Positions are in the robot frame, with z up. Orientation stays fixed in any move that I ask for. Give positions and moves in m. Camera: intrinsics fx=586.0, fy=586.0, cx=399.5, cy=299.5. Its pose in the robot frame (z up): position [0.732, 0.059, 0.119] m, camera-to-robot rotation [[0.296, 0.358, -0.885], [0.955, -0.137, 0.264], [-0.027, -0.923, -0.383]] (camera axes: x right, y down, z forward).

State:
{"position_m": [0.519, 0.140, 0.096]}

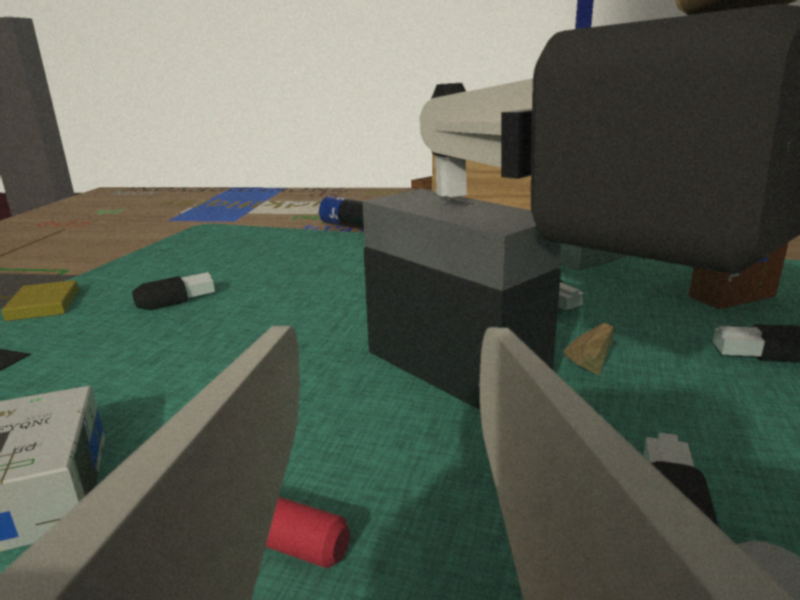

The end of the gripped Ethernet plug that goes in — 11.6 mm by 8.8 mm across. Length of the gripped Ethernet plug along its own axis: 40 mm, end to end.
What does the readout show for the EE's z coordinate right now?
0.096
